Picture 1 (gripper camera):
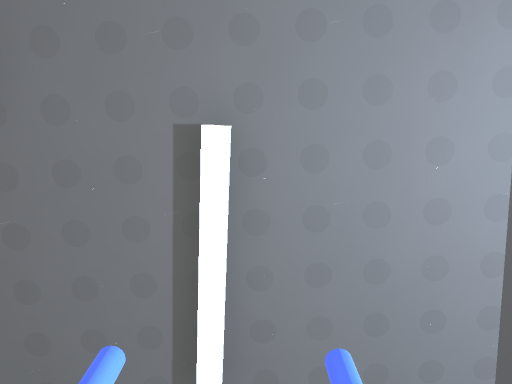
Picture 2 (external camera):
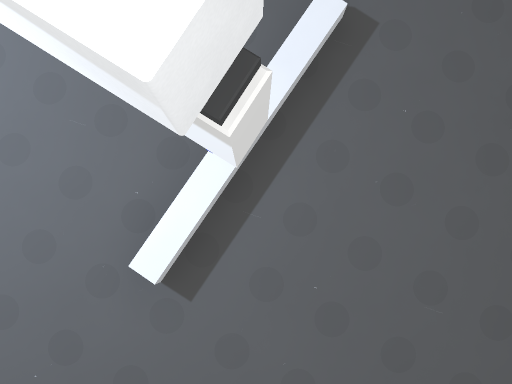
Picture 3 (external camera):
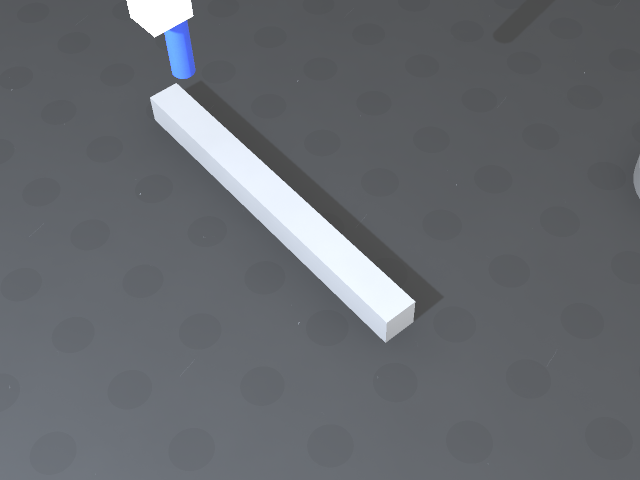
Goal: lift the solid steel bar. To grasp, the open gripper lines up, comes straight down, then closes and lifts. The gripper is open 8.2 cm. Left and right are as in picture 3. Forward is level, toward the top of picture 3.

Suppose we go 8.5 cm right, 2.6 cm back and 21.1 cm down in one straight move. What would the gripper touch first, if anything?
The table
